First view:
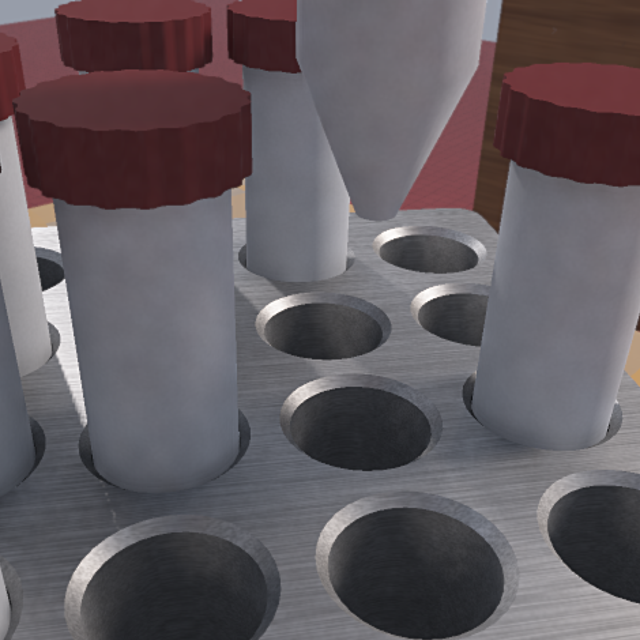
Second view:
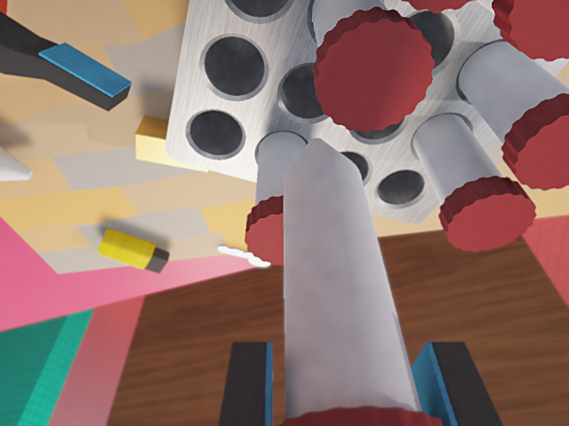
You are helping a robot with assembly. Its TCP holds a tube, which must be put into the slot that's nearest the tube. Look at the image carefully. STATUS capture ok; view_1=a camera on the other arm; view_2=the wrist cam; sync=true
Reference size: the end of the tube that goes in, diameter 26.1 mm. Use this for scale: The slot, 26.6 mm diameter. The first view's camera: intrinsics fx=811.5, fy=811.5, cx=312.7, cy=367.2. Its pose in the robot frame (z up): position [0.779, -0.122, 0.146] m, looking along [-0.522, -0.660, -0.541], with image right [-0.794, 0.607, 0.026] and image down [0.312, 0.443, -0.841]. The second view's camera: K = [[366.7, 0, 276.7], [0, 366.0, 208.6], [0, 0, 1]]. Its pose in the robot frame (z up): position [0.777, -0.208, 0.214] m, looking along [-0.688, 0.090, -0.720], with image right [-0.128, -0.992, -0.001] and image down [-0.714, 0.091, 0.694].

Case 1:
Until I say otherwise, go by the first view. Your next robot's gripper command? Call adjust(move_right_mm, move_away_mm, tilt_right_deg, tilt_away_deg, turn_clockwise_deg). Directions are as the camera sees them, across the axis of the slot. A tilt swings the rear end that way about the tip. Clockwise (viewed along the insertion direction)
adjust(0.0, 0.0, 0, 0, 0)
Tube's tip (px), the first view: x=375, y=213
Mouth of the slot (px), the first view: x=360, y=418
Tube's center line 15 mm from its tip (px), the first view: x=382, y=118
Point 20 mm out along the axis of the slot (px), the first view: x=367, y=325
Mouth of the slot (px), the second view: x=309, y=95
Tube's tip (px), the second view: x=316, y=145
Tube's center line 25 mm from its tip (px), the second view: x=322, y=187
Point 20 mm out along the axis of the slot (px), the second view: x=312, y=117
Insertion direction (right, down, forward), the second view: [0.00, -0.69, 0.72]
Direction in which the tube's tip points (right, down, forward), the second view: [0.00, -0.69, 0.72]
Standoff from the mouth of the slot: 40.6 mm
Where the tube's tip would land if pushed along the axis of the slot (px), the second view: x=309, y=95
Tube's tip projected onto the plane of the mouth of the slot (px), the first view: x=361, y=418
